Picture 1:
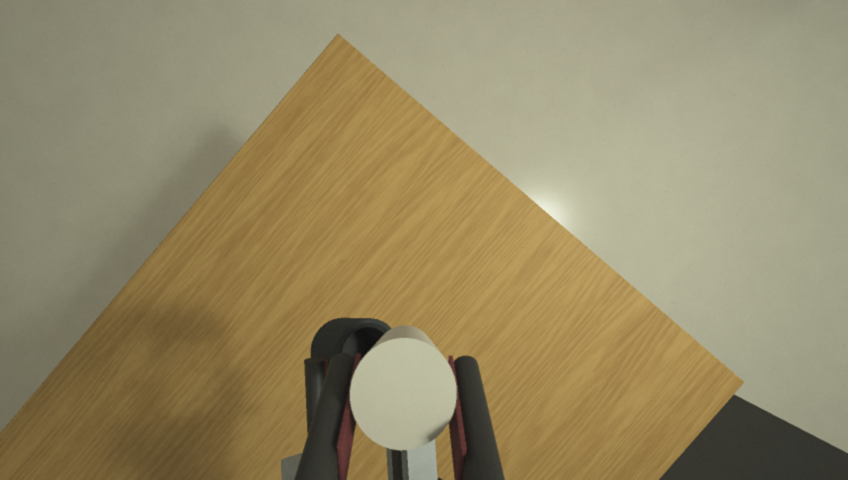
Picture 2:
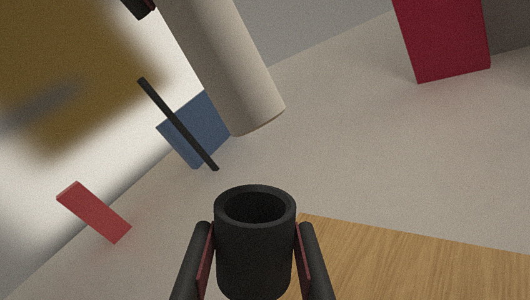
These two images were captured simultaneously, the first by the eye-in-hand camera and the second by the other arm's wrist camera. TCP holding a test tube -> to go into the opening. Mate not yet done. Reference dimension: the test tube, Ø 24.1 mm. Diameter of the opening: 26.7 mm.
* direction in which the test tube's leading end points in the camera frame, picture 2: [0.47, 0.85, 0.24]
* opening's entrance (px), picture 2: (255, 202)
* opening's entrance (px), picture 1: (369, 355)
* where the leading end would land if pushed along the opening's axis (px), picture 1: (370, 348)
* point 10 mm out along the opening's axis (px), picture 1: (378, 356)
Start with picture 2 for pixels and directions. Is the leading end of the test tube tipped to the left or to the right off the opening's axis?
right
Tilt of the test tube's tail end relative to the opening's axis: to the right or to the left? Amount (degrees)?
left, 30°
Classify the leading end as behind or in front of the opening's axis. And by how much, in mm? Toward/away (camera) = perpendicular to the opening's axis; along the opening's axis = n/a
behind, 2.9 mm
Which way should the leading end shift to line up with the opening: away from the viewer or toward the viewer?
toward
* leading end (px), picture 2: (259, 123)
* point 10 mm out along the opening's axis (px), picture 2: (255, 180)
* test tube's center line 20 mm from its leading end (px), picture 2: (234, 76)
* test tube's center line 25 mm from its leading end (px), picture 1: (404, 362)
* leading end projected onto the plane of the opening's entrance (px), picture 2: (258, 198)
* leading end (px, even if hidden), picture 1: (404, 354)
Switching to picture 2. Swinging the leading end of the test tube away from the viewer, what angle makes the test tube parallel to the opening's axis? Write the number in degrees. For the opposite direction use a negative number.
3
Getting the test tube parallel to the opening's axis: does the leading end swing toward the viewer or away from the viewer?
away
